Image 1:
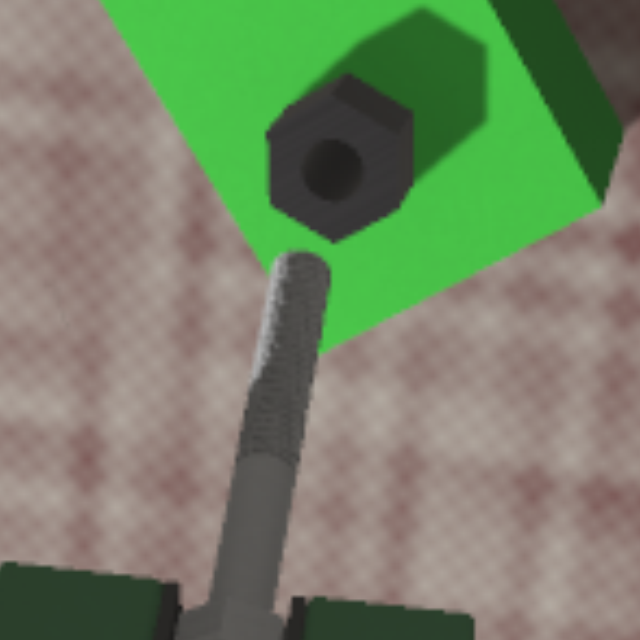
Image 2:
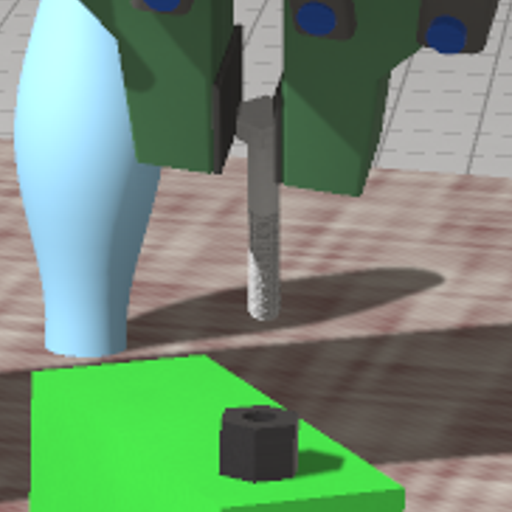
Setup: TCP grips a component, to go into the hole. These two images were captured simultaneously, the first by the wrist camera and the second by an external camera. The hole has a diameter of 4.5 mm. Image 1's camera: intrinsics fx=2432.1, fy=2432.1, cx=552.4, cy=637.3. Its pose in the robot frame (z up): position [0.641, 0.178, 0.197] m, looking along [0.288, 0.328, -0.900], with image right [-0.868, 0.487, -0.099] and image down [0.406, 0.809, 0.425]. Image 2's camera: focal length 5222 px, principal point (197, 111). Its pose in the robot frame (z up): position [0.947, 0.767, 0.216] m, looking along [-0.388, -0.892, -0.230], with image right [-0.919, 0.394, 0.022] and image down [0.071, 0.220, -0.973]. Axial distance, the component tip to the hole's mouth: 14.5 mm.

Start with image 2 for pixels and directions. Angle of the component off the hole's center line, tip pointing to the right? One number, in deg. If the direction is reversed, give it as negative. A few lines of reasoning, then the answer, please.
Tip at (264, 310)
30 mm back along its center line: (263, 128)
If it were straight, that would be at (271, 72)
The difference has a component of 6.0 px to the left
At about 8.31 px/mm, that's 6.0 / 8.31 = 0.7 mm
Its tail end leans asin(0.7 / 30) = 1° that way, so its tip points to the right
Final answer: 1
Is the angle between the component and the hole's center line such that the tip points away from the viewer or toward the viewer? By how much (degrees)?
28° away
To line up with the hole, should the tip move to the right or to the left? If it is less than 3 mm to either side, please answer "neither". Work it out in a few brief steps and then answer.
Tip at (264, 310), hole at (259, 416)
Gap along the axis ≈ 14.5 mm
Pushed straight in, it lands at (262, 423)
Its miss has a component of 2.2 px to the right
Scale that way ≈ 8.07 px/mm
Offset = 2.2 / 8.07 = 0.3 mm
Final answer: neither
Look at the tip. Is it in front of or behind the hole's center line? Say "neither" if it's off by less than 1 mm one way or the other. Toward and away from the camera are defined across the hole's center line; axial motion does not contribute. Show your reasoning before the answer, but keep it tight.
Image 2: tip at (264, 310), hole at (259, 416)
Image 1: tip at (302, 269), hole at (332, 170)
Let g be the gap along the axis, d the offset away from image 2's camera, and s the offset to the right in image 2
s ≈ 0.3 mm
In image 2 it looks 13.0 mm out along the axis: 0.96 g + 0.29 d = 13.0
In image 1 it looks 6.4 mm out along the axis: 0.31 g - 0.71 d - 0.63 s = 6.4
Solving: g = 14.4 mm, d = -3.0 mm
Final answer: in front
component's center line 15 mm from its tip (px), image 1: (270, 442)
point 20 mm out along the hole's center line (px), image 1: (275, 250)
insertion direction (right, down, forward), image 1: [0.10, -0.42, 0.90]
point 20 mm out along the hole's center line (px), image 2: (263, 260)
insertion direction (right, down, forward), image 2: [-0.02, 0.97, 0.23]
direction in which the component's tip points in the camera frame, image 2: [0.01, 0.75, 0.66]
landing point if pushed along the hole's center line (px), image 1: (341, 210)
